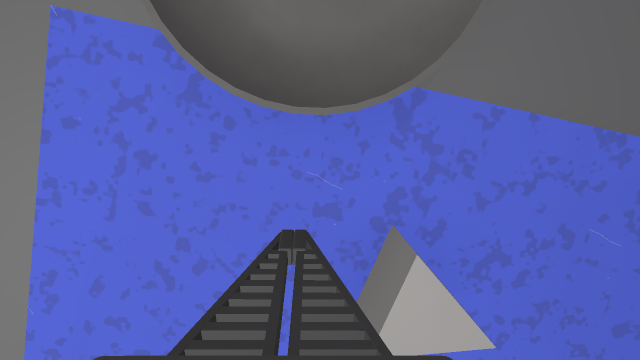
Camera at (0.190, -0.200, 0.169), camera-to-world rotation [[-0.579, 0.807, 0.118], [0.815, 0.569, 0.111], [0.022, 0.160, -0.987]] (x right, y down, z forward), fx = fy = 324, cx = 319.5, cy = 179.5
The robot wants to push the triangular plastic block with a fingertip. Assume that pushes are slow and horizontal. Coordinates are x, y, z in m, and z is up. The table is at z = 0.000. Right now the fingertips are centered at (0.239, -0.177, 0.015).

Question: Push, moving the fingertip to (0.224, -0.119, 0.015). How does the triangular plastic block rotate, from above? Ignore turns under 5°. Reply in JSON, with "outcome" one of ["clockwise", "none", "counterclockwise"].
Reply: {"outcome": "clockwise"}

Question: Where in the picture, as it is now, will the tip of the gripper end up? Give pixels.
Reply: (404, 274)

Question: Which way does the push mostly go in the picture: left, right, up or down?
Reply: right

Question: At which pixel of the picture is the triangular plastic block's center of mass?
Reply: (412, 296)
